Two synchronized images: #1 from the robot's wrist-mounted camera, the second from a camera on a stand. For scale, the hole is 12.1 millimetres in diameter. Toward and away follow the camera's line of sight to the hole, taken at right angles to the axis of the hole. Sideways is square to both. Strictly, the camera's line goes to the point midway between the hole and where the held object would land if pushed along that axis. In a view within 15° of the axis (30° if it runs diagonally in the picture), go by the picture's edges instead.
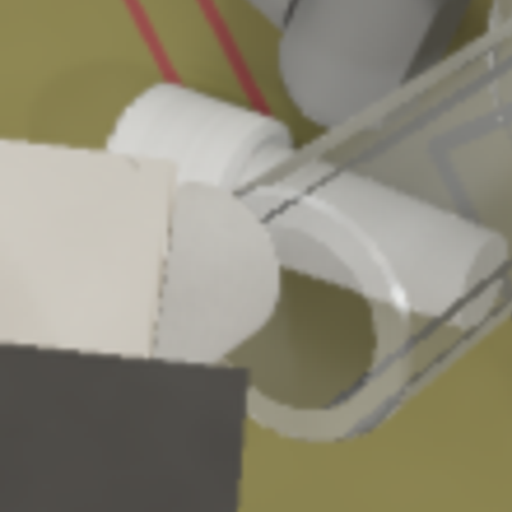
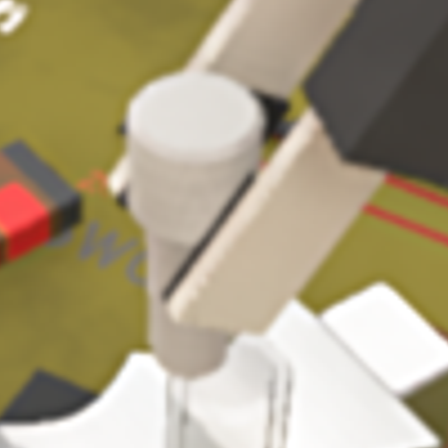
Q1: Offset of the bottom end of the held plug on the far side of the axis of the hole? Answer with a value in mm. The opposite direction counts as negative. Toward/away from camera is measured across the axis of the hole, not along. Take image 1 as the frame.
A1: 1
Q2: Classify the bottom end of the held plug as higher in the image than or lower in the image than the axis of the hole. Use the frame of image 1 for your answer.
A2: Higher
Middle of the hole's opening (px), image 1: [289, 318]
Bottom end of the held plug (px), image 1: [208, 261]
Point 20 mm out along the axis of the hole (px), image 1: [94, 460]
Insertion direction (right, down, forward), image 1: [0.49, -0.29, 0.82]
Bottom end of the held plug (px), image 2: [189, 351]
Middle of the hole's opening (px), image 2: [230, 372]
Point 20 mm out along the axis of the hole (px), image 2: [237, 267]
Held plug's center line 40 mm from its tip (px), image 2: [195, 126]
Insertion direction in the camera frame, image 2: [-0.10, 0.76, 0.64]
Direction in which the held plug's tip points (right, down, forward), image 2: [-0.08, 0.77, 0.63]
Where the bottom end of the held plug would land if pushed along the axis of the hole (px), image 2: [189, 364]
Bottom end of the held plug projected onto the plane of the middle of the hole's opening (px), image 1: [231, 246]
